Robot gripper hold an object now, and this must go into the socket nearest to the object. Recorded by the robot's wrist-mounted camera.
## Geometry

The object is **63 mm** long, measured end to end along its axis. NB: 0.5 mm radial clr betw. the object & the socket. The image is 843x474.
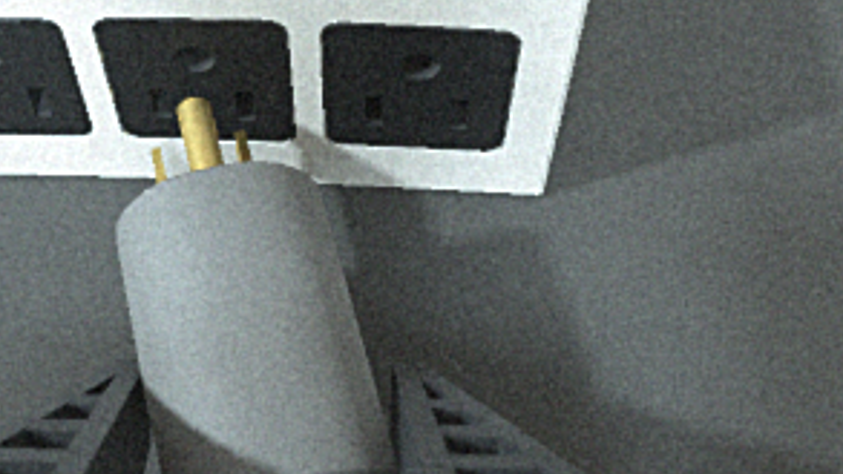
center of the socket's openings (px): (198, 84)
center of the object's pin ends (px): (196, 129)
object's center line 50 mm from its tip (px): (269, 442)
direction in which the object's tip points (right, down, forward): [-0.24, -0.88, 0.41]
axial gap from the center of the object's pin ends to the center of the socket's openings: 5.6 mm
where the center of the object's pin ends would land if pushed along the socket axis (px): (200, 99)
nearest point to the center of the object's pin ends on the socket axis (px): (193, 115)
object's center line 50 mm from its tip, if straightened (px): (150, 452)
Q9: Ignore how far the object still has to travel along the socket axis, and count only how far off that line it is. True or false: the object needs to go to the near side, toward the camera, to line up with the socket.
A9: True
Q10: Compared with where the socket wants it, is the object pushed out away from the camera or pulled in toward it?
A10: Pushed out
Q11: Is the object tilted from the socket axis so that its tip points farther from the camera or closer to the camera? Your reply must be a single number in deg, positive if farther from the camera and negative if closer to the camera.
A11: 4
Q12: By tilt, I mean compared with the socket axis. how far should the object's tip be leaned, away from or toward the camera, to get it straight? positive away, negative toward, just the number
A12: -4°
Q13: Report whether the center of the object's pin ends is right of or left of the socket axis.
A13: right
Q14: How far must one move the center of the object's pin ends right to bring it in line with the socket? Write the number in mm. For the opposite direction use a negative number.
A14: -0.7
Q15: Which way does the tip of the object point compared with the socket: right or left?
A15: Left
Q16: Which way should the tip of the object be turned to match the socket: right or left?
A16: Right
